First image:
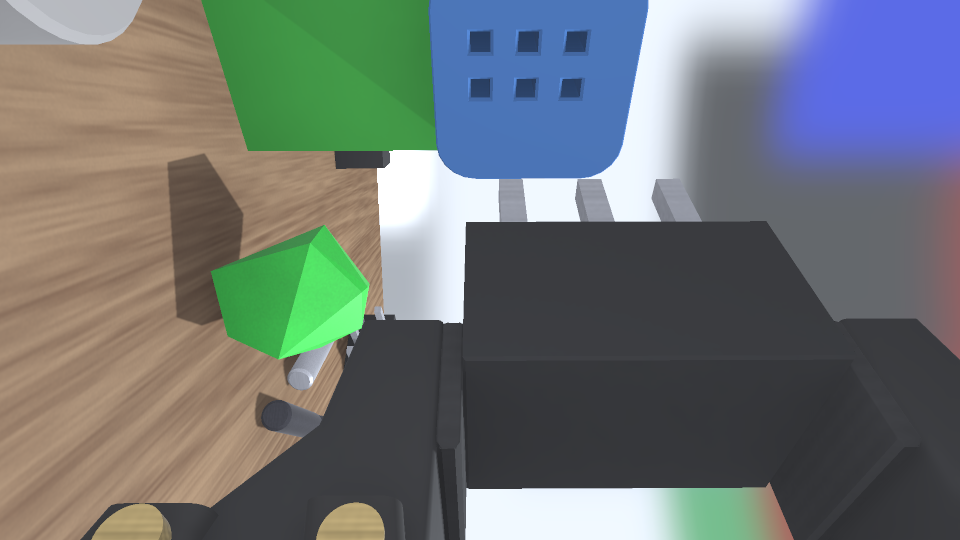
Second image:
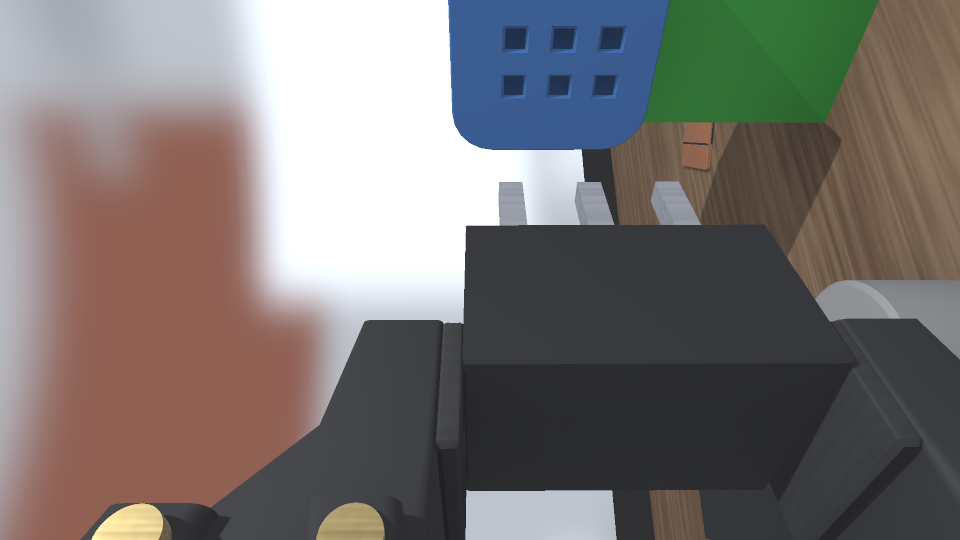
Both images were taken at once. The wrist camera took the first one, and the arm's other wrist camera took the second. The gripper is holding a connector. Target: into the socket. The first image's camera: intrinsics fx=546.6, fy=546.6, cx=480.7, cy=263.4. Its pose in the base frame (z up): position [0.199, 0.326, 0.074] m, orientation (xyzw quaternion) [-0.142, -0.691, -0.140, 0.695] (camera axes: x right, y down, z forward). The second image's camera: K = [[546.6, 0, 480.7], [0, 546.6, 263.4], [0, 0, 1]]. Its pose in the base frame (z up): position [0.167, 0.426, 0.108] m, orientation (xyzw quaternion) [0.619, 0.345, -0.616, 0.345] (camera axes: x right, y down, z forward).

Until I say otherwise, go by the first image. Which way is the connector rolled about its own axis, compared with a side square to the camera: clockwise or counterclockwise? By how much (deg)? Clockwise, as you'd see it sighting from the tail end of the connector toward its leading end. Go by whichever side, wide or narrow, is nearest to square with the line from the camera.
18° clockwise
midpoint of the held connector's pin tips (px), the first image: (583, 220)
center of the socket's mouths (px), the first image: (527, 66)
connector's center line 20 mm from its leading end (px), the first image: (604, 308)
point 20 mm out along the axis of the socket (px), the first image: (533, 99)
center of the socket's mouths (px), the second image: (561, 63)
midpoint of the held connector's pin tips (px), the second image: (582, 222)
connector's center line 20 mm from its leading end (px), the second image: (604, 311)
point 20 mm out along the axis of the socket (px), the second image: (571, 96)
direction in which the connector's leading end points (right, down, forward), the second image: [-0.01, -0.65, 0.76]
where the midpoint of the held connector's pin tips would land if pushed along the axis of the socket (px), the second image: (544, 66)
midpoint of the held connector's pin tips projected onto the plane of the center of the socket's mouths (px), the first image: (544, 64)
